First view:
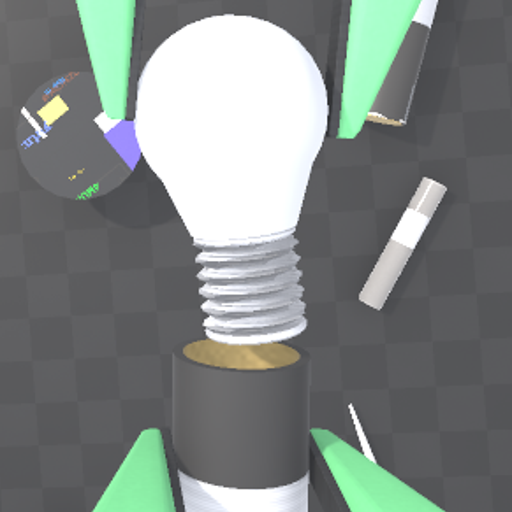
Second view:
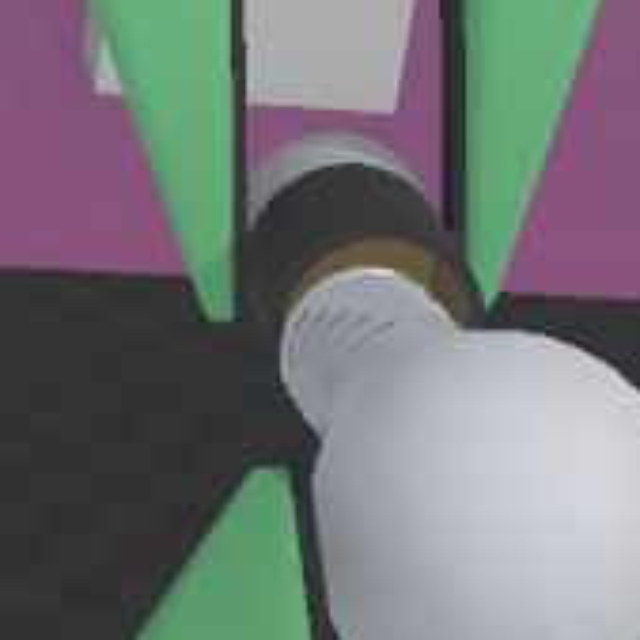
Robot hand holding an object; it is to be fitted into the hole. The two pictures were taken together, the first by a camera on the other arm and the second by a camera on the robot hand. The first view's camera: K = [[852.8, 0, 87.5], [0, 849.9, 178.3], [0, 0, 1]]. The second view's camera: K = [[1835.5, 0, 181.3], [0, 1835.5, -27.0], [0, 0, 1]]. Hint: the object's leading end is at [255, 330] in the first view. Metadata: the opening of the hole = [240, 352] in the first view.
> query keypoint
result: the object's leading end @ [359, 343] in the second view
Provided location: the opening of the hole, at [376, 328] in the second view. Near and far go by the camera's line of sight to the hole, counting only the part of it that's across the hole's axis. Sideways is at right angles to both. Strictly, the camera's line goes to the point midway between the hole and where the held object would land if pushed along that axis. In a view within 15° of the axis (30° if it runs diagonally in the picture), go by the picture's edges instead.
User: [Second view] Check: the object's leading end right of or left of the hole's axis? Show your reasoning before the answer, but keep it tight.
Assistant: Leading end at [359, 343], hole at [376, 328]
Gap along the axis ≈ 3.0 mm
Pushed straight in, it lands at [353, 327]
Its miss has a component of 21.6 px left
Scale that way ≈ 12.17 px/mm
Offset = 21.6 / 12.17 = 1.8 mm
Final answer: Left
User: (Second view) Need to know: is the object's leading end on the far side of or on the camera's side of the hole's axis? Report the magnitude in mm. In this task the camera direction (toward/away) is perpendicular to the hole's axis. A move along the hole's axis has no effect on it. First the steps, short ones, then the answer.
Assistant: The second view: leading end at [359, 343], hole at [376, 328]
The first view: leading end at [255, 330], hole at [240, 352]
Let g be the gap along the axis, d the offset away from the second view's camera, and s the offset to the right in the second view
s ≈ -1.8 mm
In the second view it looks 0.5 mm out along the axis: 0.44 g + 0.9 d + 0.01 s = 0.5
In the first view it looks 3.0 mm out along the axis: 0.97 g + 0.22 d - 0.14 s = 3.0
Solving: g = 3.0 mm, d = -0.9 mm
Final answer: Camera's side, 0.9 mm
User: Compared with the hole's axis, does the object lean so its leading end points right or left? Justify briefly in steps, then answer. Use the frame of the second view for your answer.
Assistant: Leading end at [359, 343]
30 mm back along its center line: [502, 529]
If it were straight, that would be at [442, 538]
The difference has a component of 59.4 px right
At about 15.44 px/mm, that's 59.4 / 15.44 = 3.8 mm
Its tail end leans asin(3.8 / 30) = 7° that way, so its leading end points left
Final answer: Left
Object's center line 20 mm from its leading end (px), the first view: [237, 184]
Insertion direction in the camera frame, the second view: [-0.08, -0.23, 0.97]
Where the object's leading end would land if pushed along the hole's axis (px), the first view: [255, 352]
